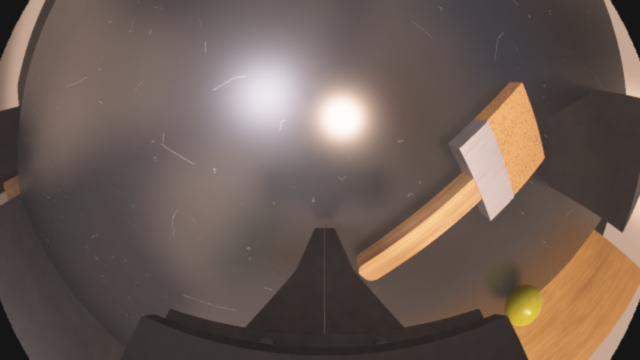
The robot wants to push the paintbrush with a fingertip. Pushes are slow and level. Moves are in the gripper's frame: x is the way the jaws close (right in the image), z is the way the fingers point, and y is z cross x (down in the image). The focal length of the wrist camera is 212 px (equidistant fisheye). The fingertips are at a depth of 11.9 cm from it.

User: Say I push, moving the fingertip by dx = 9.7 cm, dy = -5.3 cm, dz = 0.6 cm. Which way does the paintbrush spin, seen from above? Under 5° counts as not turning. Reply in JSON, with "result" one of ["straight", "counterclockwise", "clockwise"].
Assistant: {"result": "clockwise"}
